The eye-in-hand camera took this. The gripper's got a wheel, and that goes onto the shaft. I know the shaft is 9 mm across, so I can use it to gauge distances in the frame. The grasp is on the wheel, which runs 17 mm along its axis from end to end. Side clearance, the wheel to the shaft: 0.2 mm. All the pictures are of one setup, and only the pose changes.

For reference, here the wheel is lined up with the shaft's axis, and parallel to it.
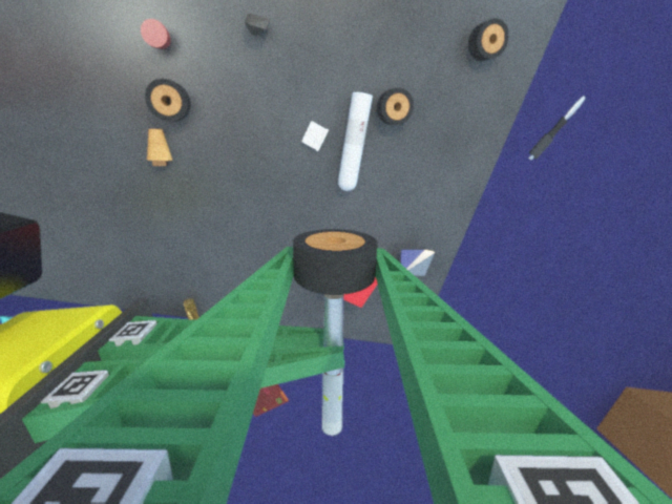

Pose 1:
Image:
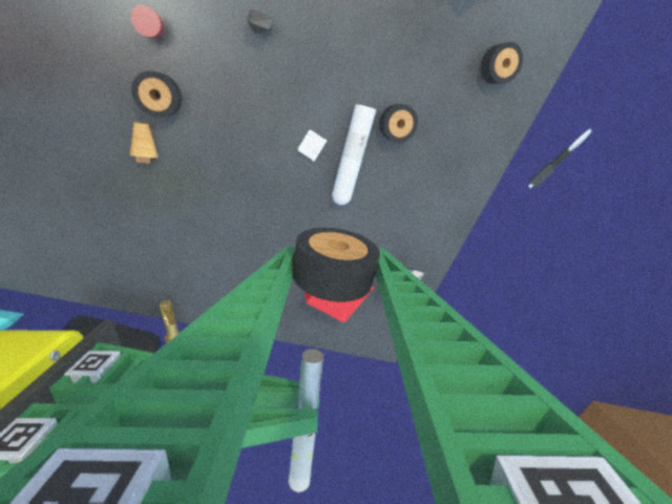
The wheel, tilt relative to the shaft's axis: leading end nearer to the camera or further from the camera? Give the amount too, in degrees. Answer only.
5.0° further

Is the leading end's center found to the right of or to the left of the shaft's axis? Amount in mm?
4.3 mm right

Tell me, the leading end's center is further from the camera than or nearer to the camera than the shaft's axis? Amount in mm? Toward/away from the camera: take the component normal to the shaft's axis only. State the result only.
20.8 mm further
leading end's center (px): (332,279)
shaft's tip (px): (312,355)

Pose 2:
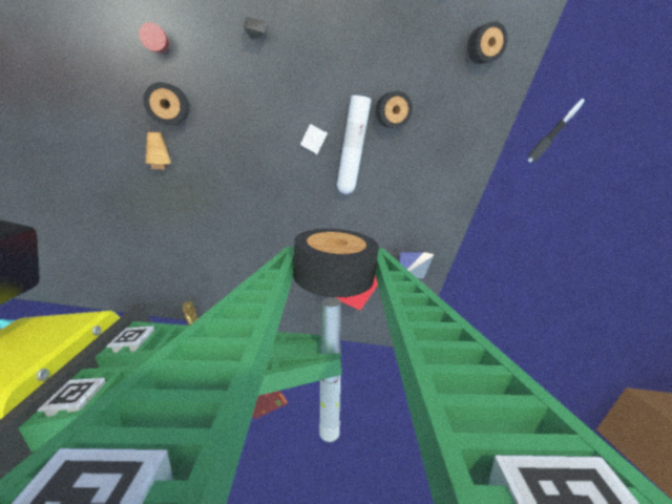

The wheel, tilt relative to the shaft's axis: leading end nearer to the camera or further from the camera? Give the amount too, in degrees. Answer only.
2.7° further

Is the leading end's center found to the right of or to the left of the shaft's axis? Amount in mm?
0.9 mm right

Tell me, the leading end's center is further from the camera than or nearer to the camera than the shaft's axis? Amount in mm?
1.5 mm further
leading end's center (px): (333,277)
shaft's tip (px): (331,302)

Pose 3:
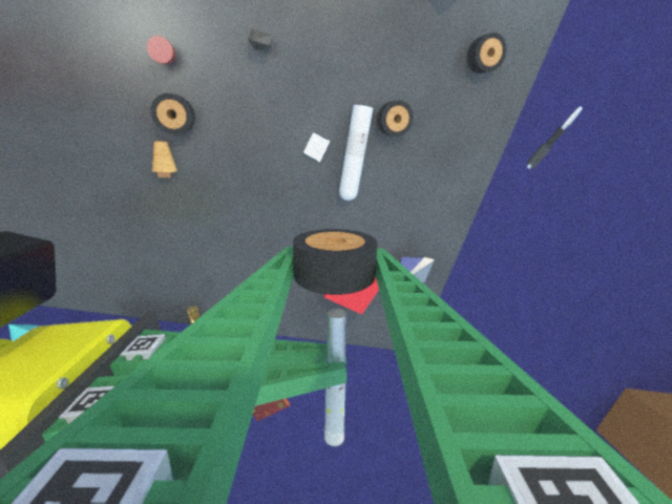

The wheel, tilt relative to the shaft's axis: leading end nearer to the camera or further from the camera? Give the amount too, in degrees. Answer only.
0.0°

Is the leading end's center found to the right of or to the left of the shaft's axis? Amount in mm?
1.5 mm left

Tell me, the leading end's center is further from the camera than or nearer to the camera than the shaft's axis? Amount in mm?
3.3 mm nearer
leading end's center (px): (334,277)
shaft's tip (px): (337,313)

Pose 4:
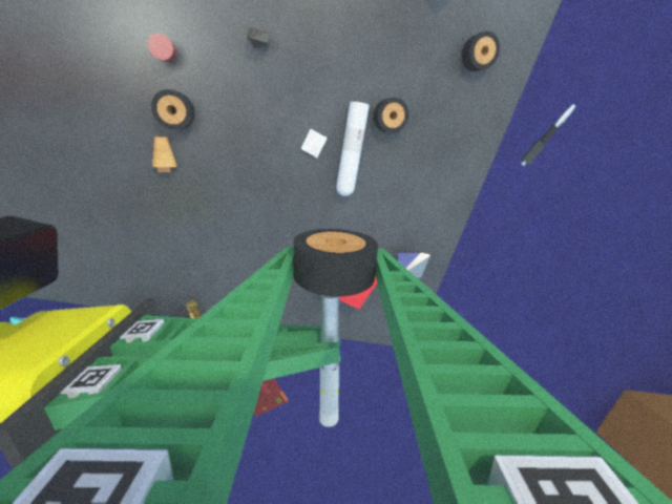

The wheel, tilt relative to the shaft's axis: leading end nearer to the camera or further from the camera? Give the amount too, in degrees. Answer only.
2.2° further

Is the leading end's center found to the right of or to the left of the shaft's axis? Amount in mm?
1.6 mm right

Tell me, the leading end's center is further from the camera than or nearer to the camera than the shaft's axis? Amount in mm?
10.9 mm nearer
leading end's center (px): (334,277)
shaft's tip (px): (330,294)

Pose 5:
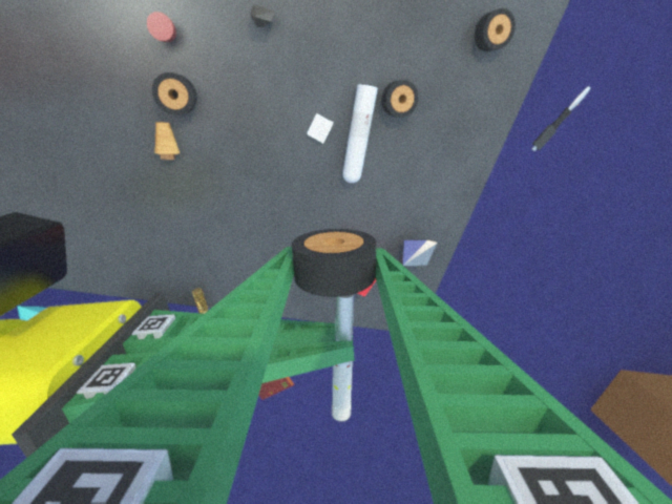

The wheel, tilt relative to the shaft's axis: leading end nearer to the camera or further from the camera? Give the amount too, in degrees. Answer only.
0.7° nearer

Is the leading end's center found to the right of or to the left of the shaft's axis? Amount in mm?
4.7 mm left

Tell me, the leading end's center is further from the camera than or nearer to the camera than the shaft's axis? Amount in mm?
8.3 mm nearer
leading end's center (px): (335,277)
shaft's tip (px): (345,293)

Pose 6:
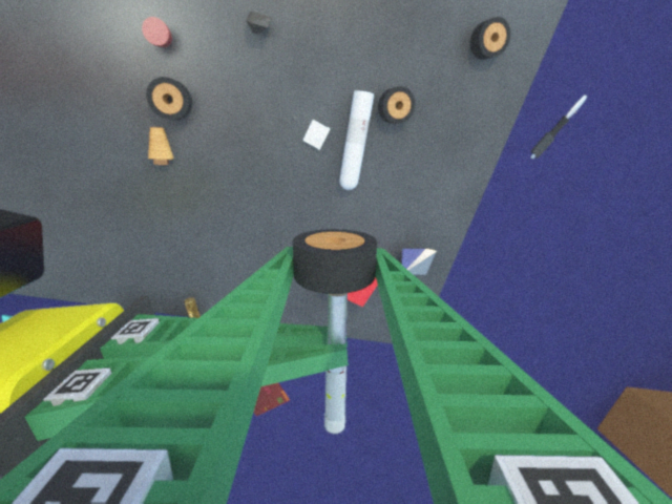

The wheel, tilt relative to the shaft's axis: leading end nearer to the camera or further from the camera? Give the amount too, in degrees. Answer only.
0.9° nearer

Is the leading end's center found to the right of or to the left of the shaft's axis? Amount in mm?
1.5 mm left

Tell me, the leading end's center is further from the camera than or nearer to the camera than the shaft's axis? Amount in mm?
0.0 mm
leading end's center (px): (334,276)
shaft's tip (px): (337,292)

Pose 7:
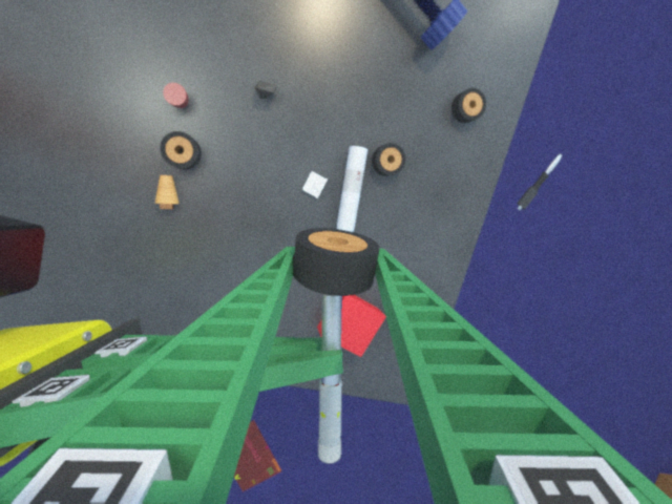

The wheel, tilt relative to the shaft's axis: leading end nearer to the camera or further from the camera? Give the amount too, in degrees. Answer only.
13.2° further

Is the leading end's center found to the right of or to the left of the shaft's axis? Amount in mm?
0.1 mm right

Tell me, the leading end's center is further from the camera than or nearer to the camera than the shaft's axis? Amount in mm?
0.0 mm
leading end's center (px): (332,277)
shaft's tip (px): (332,293)
